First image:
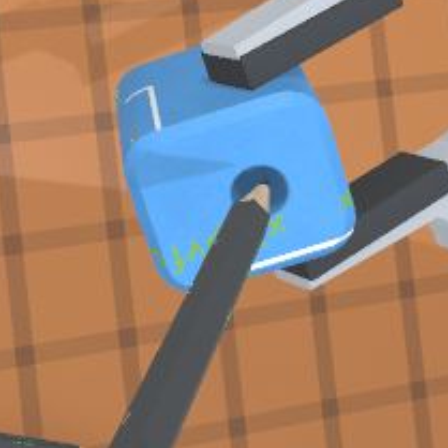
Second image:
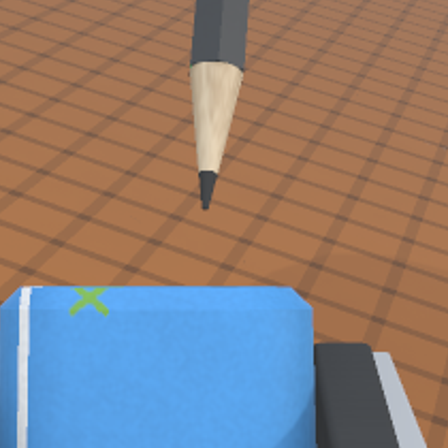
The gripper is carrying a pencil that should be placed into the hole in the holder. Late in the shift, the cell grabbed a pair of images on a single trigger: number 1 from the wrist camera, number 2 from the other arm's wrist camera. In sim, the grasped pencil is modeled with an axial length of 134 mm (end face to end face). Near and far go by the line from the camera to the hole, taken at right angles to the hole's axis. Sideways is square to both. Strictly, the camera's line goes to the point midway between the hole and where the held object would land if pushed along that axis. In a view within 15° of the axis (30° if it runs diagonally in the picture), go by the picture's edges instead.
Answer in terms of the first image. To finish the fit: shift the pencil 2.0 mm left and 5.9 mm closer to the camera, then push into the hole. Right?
Not yet. That move goes the wrong way. Swing the pencil's tail end 17° right and 7° farther from the camera, pivoting on its leading end. Shift the pencil 2.0 mm left and 5.9 mm farther from the camera. Then push it straight in.

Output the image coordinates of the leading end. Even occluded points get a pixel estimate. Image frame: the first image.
(267, 181)

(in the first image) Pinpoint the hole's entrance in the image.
(259, 193)

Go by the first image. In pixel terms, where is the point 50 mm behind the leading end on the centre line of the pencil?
(209, 302)

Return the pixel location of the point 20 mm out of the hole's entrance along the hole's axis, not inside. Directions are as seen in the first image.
(275, 238)

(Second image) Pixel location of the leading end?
(205, 209)

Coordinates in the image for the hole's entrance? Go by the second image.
(154, 286)

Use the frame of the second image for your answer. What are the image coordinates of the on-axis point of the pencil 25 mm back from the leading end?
(220, 21)

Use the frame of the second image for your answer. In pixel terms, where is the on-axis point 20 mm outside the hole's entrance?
(153, 117)

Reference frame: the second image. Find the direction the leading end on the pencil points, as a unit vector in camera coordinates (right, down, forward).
[-0.10, 0.87, -0.49]

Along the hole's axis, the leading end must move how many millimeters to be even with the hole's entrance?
9.0 mm

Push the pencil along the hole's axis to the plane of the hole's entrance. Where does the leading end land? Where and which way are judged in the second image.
(206, 287)

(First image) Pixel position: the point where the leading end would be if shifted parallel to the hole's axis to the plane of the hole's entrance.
(260, 162)

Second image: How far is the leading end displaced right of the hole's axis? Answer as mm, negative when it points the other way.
+6.0
